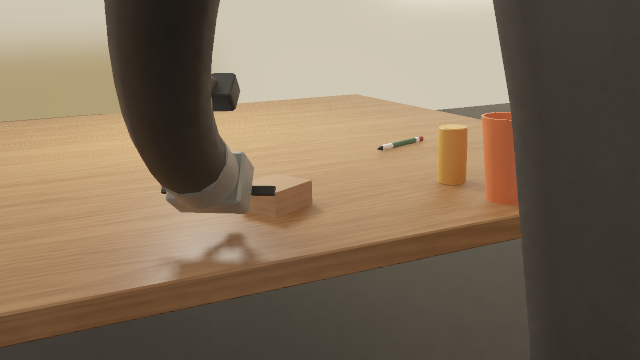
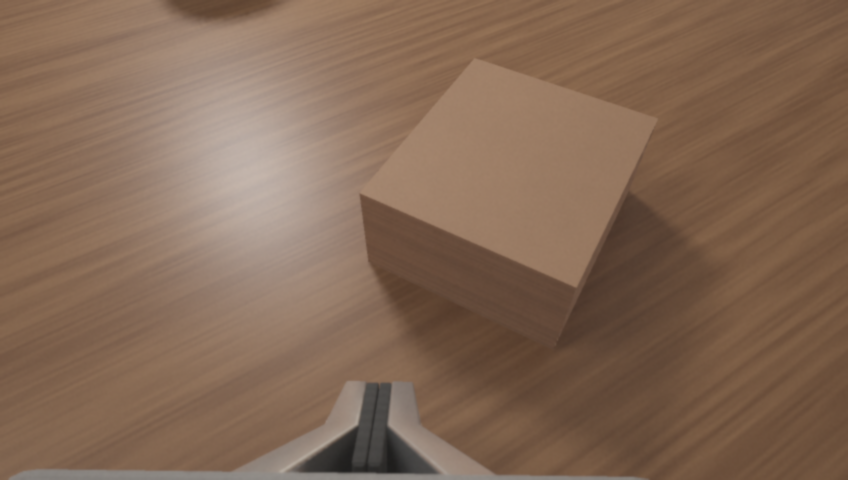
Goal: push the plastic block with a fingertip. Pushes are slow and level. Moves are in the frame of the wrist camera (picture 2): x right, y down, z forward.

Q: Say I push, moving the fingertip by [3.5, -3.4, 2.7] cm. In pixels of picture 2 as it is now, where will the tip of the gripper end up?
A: [522, 244]

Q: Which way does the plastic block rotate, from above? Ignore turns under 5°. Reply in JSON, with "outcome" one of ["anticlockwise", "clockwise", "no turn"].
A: {"outcome": "anticlockwise"}
